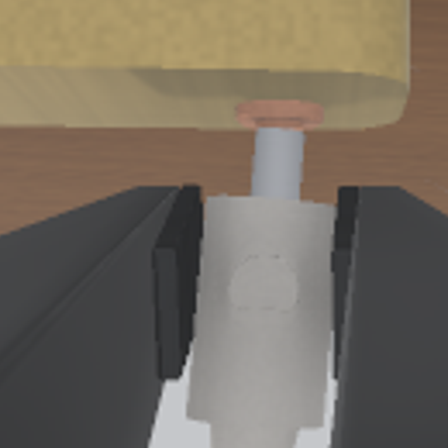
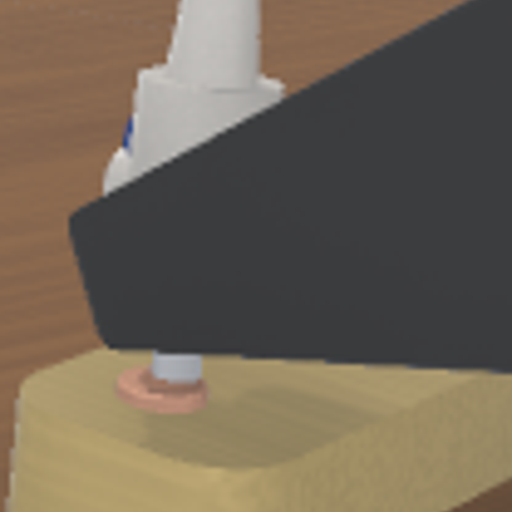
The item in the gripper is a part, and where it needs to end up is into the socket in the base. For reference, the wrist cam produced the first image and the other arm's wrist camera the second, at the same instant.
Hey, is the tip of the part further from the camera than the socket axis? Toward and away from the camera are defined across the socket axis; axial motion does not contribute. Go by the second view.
no

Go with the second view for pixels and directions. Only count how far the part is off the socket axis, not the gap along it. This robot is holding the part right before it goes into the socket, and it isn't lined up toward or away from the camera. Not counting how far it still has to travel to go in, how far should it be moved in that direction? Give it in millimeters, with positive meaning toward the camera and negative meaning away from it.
-0.8 mm

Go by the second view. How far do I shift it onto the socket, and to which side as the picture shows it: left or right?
1.0 mm to the left

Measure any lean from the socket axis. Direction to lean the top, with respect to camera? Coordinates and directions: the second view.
Toward the camera.

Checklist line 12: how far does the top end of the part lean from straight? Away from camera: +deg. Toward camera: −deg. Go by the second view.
5.2°
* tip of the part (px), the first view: (280, 131)
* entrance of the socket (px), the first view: (279, 124)
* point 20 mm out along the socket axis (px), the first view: (276, 339)
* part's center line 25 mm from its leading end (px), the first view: (256, 404)
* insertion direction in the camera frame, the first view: [0.00, -0.99, 0.17]
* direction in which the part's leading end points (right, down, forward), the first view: [0.08, -0.99, 0.12]
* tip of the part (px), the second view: (175, 375)
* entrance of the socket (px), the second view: (163, 380)
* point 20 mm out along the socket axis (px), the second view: (190, 165)
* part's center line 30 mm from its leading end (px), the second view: (215, 39)
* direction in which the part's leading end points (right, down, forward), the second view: [-0.07, 0.93, 0.36]
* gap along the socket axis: 0.9 mm
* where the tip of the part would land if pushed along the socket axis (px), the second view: (174, 384)
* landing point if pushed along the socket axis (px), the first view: (280, 121)
